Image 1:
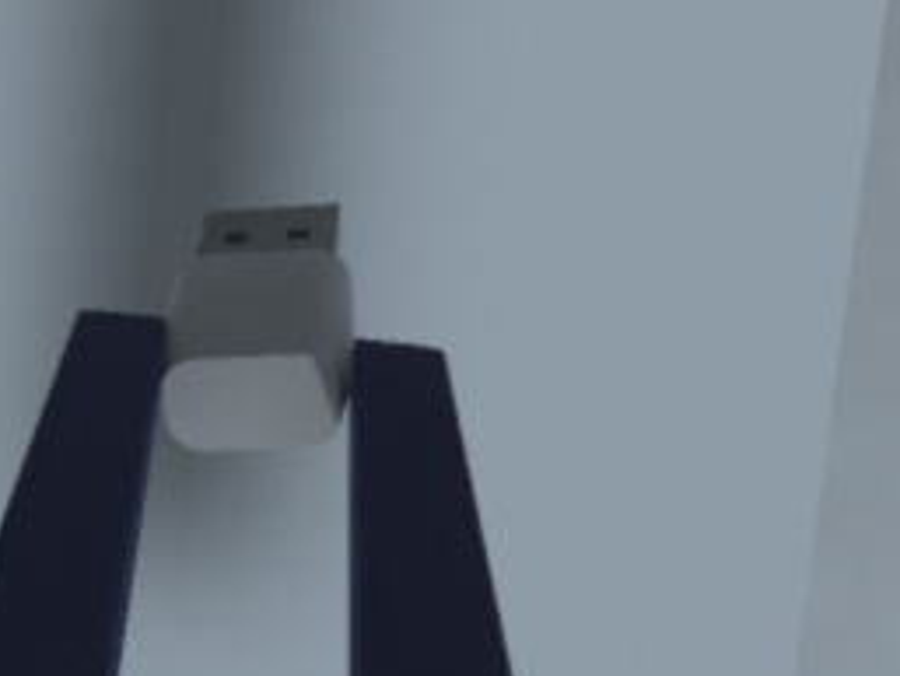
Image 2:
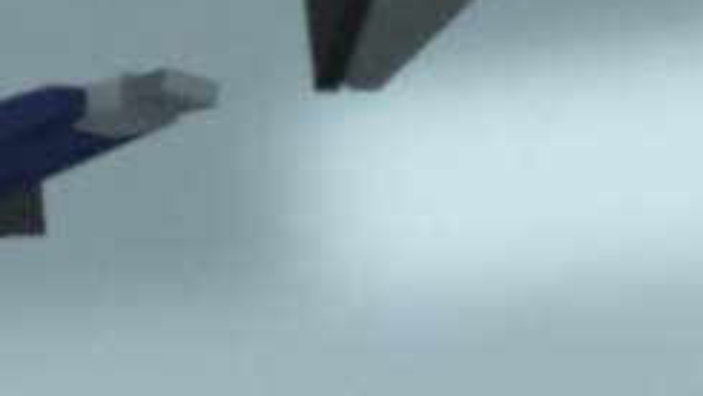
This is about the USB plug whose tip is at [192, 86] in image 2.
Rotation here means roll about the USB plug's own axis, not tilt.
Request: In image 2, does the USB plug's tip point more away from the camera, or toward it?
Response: toward
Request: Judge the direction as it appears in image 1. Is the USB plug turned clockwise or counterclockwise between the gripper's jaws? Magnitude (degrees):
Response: 11° counterclockwise
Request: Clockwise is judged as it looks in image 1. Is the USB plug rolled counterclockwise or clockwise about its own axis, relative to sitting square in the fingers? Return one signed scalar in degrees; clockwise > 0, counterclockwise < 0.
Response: -11
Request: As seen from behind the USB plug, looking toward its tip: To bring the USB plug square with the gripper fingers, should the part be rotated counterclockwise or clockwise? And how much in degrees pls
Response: 11° clockwise
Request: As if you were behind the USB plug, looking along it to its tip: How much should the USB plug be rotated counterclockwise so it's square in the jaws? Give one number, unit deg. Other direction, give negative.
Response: -11
